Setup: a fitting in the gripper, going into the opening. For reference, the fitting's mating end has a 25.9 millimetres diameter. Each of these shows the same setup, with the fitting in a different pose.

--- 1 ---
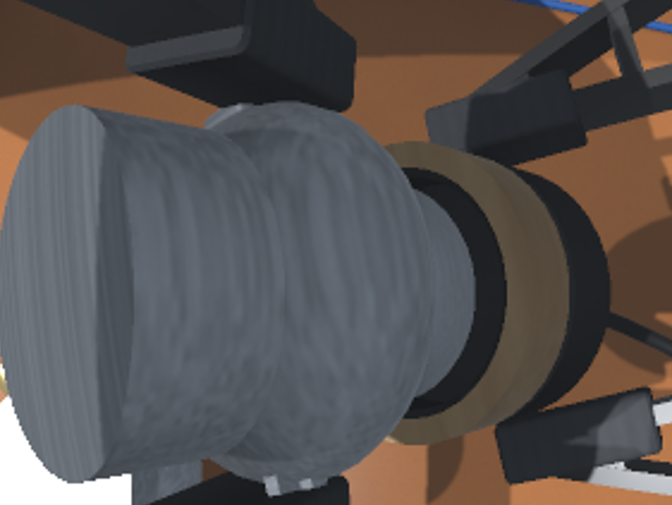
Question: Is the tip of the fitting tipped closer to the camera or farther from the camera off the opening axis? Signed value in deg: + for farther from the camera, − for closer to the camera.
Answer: 0.0
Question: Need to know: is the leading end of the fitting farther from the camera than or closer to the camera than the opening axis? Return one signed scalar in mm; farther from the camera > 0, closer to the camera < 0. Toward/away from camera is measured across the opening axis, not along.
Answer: 0.0
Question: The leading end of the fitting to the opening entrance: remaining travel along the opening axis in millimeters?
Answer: 1.5 mm

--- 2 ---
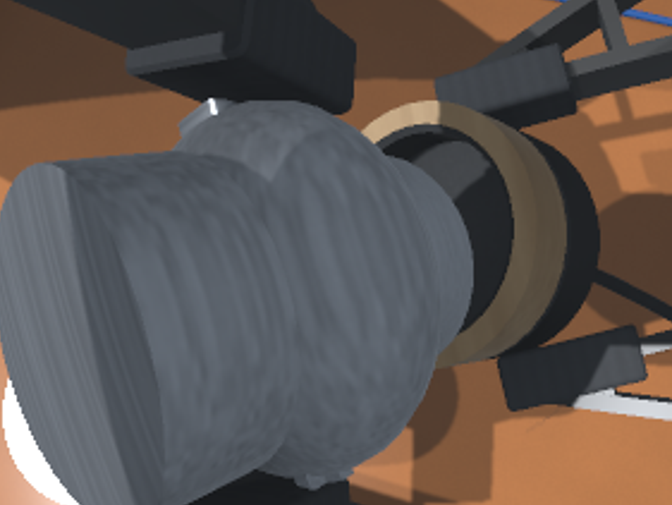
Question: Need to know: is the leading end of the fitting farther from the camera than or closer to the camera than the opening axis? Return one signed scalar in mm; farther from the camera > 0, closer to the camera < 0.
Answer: -4.5
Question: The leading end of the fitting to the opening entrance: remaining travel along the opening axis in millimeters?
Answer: 11.5 mm

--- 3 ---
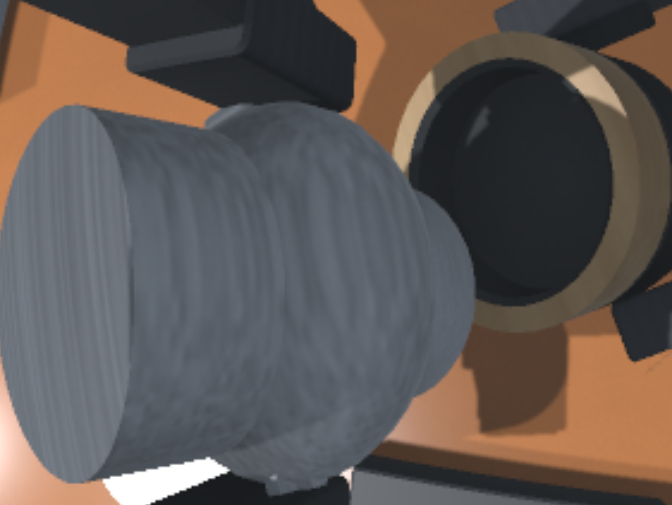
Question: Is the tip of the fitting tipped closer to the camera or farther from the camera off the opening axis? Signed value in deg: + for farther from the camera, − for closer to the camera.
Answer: 5.6
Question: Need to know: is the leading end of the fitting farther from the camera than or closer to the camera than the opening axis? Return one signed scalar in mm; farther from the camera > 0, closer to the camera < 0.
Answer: 10.6
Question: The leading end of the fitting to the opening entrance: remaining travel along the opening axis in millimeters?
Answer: 11.0 mm
